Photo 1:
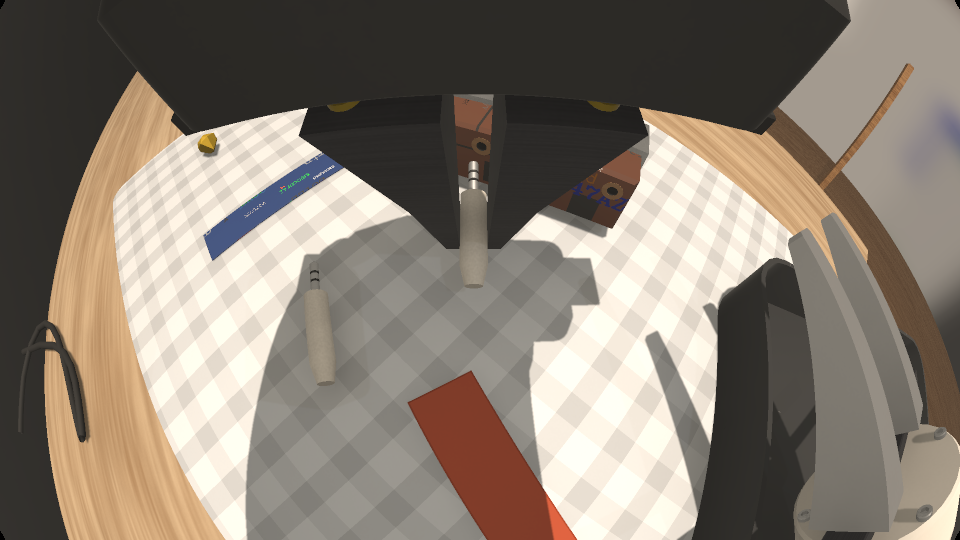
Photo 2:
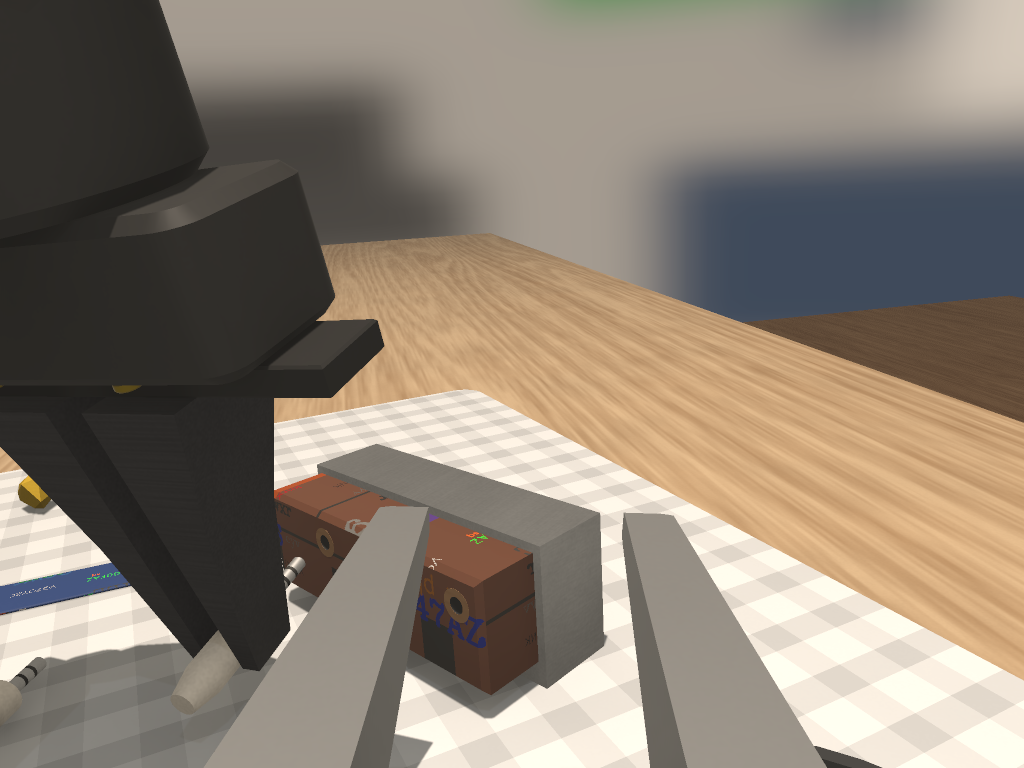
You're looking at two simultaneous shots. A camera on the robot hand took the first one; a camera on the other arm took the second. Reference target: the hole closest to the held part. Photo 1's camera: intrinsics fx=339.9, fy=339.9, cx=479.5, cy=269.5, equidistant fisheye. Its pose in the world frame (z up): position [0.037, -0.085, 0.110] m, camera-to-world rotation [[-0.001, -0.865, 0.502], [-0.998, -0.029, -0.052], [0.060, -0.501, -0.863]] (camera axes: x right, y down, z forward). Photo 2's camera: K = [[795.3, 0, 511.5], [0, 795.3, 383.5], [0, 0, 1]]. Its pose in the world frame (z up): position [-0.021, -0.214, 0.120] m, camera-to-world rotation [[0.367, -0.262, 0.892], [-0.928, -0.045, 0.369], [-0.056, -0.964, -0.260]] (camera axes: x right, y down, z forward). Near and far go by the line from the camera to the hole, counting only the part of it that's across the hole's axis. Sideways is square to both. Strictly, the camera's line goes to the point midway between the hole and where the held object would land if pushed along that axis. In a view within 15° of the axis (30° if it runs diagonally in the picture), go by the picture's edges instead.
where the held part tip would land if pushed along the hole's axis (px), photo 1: (481, 150)
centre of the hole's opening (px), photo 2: (325, 542)
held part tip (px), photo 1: (473, 162)
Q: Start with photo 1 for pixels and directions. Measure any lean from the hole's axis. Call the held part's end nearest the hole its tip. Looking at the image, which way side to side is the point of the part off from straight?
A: Left
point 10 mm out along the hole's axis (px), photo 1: (471, 162)
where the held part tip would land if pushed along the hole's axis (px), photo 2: (325, 549)
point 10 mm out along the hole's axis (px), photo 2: (292, 556)
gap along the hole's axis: 7.8 mm
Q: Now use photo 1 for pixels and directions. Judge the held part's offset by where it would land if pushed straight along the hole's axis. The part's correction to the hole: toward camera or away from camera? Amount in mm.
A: Toward camera, 1.9 mm.
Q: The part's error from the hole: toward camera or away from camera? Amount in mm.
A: Away from camera, 1.9 mm.
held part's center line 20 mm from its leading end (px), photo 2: (255, 615)
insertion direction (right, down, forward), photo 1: [0.37, -0.79, 0.49]
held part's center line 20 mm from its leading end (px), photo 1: (473, 210)
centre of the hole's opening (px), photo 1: (481, 146)
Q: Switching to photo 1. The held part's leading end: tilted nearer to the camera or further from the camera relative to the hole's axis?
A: nearer
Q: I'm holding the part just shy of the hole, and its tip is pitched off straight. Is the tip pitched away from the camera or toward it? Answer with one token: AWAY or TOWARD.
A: TOWARD
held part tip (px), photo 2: (300, 560)
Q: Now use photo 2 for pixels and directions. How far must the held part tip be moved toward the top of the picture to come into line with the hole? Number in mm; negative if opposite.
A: 1.8
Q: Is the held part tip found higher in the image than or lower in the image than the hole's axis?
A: lower
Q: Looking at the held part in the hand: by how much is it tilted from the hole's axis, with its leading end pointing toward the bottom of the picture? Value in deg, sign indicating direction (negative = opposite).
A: -22.5
